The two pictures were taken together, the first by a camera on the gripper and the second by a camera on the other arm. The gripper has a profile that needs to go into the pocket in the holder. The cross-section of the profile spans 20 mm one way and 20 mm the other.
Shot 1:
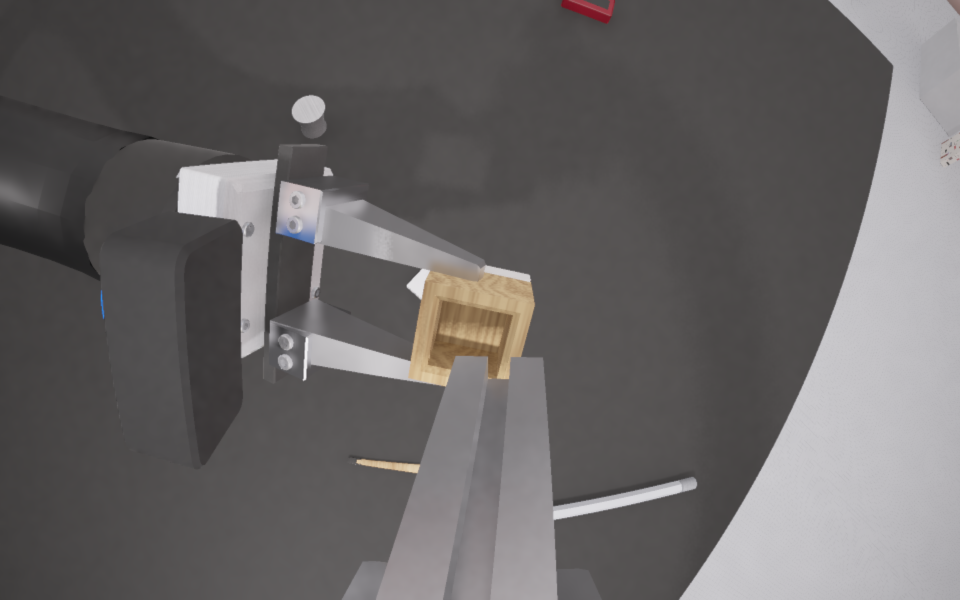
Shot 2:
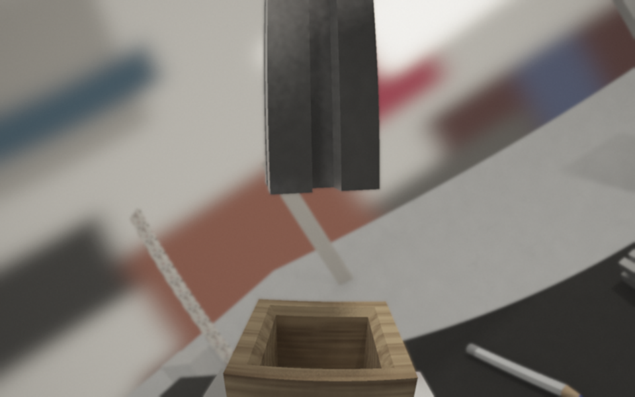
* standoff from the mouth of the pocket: 28.7 mm
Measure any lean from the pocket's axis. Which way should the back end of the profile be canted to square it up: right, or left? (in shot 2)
It should be canted right.
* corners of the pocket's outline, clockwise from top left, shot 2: [275, 308], [368, 310], [383, 362], [258, 359]
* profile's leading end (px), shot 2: [316, 185]
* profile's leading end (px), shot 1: [499, 395]
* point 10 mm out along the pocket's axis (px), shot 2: [322, 287]
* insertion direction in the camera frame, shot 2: [-0.02, 0.99, 0.10]
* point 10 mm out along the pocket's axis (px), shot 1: [466, 358]
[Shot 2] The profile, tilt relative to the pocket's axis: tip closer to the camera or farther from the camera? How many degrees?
3° farther
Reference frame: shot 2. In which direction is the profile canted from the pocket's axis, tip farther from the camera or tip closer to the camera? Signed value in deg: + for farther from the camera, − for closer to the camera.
3
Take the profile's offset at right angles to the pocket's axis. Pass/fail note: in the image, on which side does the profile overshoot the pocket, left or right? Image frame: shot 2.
Left
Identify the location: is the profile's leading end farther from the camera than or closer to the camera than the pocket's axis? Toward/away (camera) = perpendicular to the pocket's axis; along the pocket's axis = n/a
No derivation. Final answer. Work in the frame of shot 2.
farther
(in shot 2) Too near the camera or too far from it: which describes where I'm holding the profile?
Too far from it.
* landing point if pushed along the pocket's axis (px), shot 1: [500, 344]
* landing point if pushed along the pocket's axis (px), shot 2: [314, 313]
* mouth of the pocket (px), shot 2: [321, 333]
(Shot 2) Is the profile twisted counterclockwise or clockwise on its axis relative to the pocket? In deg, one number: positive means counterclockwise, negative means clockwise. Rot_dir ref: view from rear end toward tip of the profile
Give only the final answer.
13
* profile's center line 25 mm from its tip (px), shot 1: [492, 456]
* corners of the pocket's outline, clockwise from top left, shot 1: [438, 301], [513, 317], [496, 382], [426, 367]
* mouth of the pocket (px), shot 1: [468, 343]
